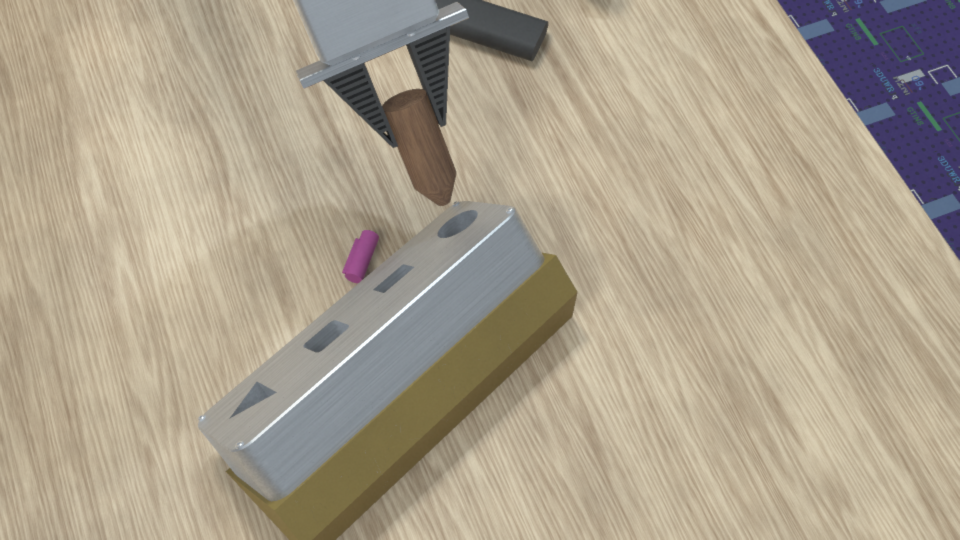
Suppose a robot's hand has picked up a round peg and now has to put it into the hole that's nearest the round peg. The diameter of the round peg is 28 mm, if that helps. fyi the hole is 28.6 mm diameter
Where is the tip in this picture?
[444, 202]
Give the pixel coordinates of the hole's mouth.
[457, 224]
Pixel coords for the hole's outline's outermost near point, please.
[462, 231]
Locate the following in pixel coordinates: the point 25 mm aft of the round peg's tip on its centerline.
[430, 168]
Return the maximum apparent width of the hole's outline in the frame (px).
46
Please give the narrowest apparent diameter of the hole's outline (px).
17
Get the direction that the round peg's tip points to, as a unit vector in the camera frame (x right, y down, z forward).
[0.32, 0.81, 0.49]
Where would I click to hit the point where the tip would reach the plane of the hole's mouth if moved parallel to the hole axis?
[454, 219]
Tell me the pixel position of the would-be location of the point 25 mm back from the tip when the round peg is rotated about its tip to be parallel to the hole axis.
[423, 169]
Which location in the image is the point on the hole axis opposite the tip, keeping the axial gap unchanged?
[447, 207]
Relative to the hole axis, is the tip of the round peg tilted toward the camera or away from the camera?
away
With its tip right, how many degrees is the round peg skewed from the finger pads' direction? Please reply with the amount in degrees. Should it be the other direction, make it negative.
0
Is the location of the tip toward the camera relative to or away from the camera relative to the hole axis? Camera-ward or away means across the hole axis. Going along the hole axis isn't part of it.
away
